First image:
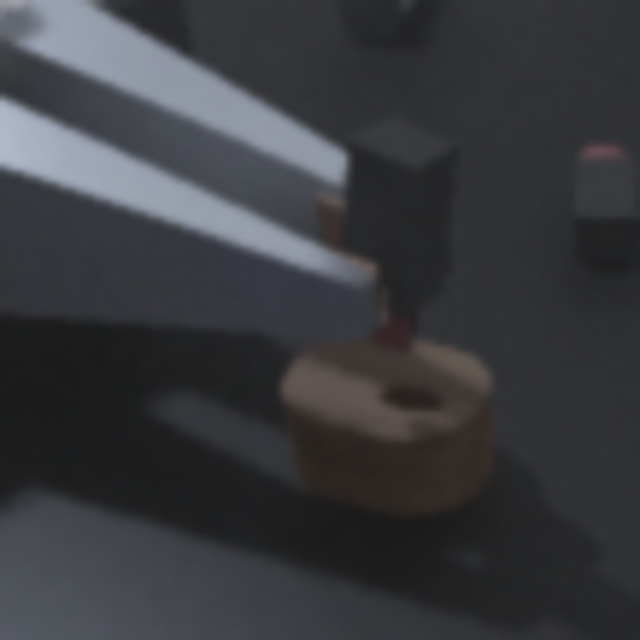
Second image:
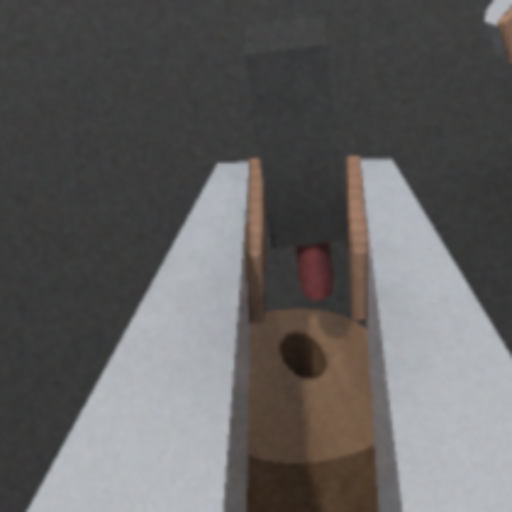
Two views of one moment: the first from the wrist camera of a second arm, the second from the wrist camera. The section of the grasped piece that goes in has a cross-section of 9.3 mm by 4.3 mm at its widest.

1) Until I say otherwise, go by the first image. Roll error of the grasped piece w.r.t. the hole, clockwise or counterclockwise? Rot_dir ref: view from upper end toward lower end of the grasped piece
Clockwise

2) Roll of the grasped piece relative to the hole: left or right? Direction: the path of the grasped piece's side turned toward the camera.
Left

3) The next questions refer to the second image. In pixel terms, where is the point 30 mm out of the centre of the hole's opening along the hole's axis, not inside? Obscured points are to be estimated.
(293, 146)

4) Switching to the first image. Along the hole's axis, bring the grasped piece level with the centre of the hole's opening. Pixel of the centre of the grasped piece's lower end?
(393, 402)

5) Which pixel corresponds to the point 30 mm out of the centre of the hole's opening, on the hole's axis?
(396, 226)

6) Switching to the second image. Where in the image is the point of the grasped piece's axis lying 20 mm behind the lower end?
(297, 133)

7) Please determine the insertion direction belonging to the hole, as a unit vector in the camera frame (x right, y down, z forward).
[0.03, 0.88, 0.48]

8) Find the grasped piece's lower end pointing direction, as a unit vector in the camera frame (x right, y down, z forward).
[0.12, 0.92, 0.38]

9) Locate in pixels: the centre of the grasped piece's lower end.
(317, 284)

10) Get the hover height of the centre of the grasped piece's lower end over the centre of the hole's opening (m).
0.012 m

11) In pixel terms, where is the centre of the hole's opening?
(303, 354)

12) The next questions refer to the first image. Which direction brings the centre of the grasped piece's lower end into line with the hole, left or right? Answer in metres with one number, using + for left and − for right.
-0.003

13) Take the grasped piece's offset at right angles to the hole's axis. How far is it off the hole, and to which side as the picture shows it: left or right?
3 mm to the left

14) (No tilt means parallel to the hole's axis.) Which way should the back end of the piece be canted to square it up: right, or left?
It should be canted left.

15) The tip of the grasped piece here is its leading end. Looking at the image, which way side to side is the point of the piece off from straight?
Left

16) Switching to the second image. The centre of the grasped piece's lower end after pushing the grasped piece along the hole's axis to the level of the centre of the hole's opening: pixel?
(320, 360)

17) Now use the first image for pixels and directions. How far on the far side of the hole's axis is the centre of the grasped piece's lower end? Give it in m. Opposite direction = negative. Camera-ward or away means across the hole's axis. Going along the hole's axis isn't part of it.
-0.001

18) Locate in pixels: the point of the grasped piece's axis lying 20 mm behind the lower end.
(396, 220)

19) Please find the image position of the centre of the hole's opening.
(410, 398)

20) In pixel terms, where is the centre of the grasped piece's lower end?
(386, 338)
